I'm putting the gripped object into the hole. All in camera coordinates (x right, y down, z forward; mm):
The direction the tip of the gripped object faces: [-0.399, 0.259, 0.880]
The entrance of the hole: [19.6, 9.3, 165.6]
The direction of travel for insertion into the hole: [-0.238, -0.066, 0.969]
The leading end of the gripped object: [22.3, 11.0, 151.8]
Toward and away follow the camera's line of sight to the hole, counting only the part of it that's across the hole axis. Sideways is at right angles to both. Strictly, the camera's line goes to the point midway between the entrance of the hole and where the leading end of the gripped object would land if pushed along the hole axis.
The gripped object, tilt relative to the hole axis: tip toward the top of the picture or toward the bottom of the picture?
Down
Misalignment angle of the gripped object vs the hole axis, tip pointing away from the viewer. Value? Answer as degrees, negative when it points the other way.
-4
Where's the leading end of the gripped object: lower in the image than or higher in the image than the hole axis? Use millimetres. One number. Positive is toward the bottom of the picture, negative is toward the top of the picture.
1.0
